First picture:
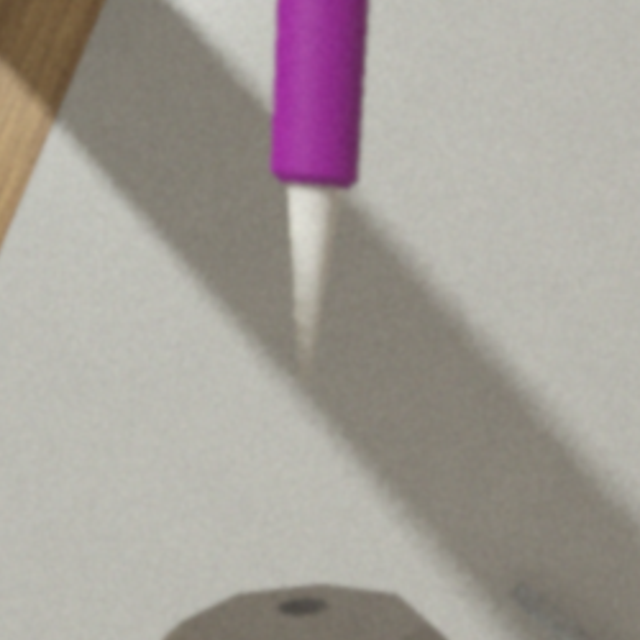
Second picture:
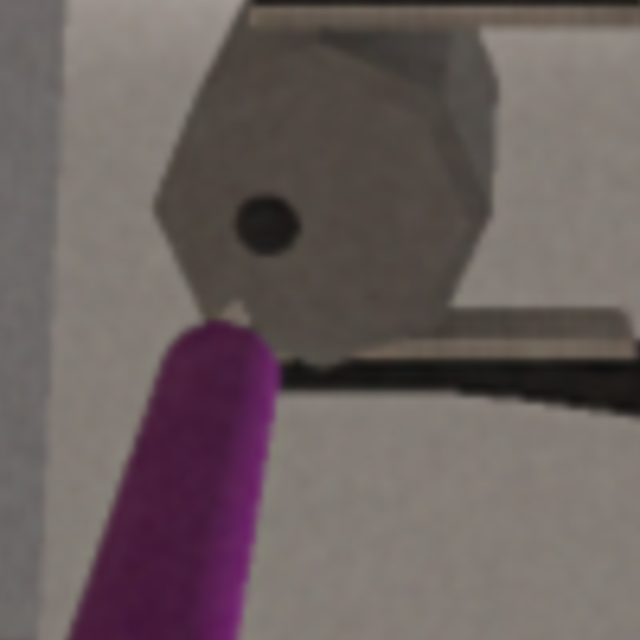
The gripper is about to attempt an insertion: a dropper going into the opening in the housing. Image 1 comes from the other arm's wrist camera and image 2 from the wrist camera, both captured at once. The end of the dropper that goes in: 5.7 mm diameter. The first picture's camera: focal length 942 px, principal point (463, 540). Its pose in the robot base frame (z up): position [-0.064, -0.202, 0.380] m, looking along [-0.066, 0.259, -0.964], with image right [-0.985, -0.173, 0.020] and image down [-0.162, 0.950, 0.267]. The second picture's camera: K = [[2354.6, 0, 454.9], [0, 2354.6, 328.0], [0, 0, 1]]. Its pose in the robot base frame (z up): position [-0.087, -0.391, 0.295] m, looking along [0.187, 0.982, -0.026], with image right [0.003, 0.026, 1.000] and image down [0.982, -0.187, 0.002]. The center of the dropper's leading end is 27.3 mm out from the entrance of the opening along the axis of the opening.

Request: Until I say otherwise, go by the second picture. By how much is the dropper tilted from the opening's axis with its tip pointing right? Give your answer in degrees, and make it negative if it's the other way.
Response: -1

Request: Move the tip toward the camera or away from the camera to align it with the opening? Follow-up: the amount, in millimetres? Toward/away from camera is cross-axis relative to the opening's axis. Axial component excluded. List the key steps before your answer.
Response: The second picture: tip at (236, 307), opening at (267, 225)
The first picture: tip at (305, 382), opening at (303, 606)
Let g be the gap along the axis, d the offset away from the second picture's camera, and s the offset to the right in the second picture
s ≈ -0.3 mm
In the second picture it looks 7.7 mm out along the axis: 0.33 g + 0.94 d = 7.7
In the first picture it looks 25.7 mm out along the axis: 0.95 g + 0.15 d - 0.28 s = 25.7
Solving: g = 27.2 mm, d = -1.3 mm
Answer: 1.3 mm away

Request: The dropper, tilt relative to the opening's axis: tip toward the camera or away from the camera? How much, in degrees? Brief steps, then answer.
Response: Tip at (236, 307)
50 mm back along its center line: (190, 493)
If it were straight, that would be at (151, 561)
The difference has a component of 74.6 px toward the camera
At about 13.25 px/mm, that's 74.6 / 13.25 = 5.6 mm
Its back end leans asin(5.6 / 50) = 6° that way, so its tip points away from the camera
Answer: 6° away
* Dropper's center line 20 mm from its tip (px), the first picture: (313, 199)
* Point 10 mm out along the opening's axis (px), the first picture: (299, 527)
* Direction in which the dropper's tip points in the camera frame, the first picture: [-0.10, 0.94, 0.31]
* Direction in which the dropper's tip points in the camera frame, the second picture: [-0.03, -0.26, 0.97]
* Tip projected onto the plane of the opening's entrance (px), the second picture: (269, 211)
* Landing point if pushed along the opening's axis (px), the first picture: (314, 607)

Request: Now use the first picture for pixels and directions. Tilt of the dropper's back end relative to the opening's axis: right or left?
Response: Right

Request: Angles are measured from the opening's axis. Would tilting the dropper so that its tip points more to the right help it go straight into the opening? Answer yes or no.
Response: yes
